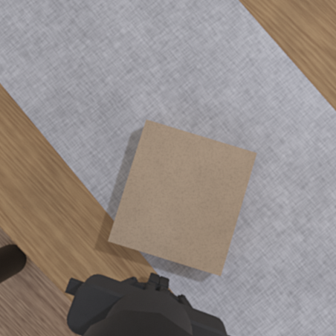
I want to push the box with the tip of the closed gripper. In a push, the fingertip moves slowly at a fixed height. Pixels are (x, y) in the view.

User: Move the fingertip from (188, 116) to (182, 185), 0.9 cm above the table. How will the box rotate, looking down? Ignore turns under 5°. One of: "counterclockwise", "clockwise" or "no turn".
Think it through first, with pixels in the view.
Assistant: In the view, it goes mostly down.
The center of mass is at (182, 196).
The push's line passes through the center of mass.
Pushing down, through the center of mass, slides it with almost no turn.
Answer: no turn
